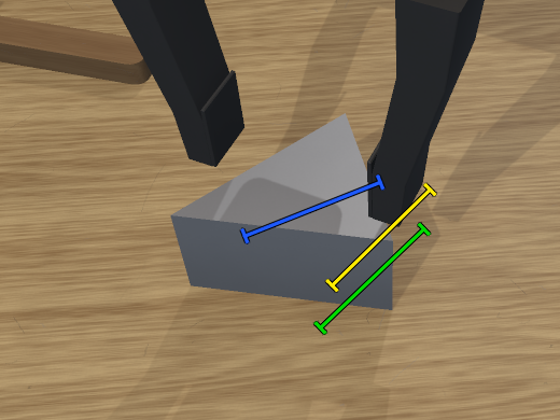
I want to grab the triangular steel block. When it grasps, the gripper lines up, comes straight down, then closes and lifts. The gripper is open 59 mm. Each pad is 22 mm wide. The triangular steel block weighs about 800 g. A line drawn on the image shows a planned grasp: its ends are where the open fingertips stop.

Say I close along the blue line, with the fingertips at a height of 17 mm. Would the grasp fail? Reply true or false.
true
